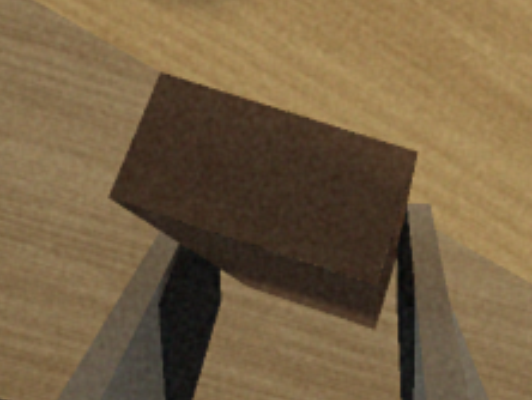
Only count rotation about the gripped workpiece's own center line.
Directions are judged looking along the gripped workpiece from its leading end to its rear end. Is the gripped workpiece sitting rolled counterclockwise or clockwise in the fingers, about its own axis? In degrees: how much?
18 degrees counterclockwise
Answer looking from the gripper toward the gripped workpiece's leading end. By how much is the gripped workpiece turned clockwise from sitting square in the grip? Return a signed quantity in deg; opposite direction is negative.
+18
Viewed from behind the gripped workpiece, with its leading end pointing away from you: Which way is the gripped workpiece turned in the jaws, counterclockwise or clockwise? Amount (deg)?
18 degrees clockwise
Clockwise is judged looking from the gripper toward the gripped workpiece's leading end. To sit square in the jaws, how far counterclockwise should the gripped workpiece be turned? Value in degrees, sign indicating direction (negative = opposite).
+18
